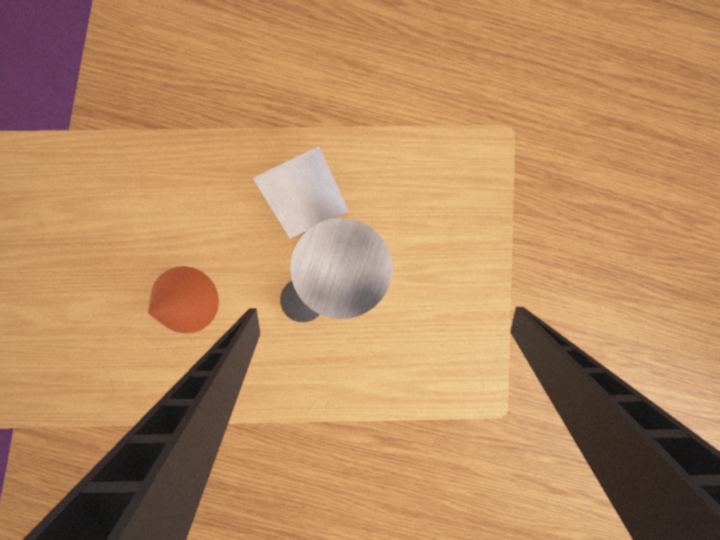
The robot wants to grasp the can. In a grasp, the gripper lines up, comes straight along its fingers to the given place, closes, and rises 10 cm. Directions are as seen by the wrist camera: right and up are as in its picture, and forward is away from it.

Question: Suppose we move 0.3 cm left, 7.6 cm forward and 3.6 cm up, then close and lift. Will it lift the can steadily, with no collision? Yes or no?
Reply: Yes

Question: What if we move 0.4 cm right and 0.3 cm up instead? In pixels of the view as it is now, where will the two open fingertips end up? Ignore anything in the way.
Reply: (269, 311) and (523, 310)

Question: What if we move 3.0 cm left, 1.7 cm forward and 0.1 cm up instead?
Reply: (193, 313) and (415, 311)

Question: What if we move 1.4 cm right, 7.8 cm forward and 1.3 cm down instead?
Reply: (324, 323) and (477, 322)

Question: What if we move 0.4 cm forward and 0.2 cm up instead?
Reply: (261, 314) and (508, 312)
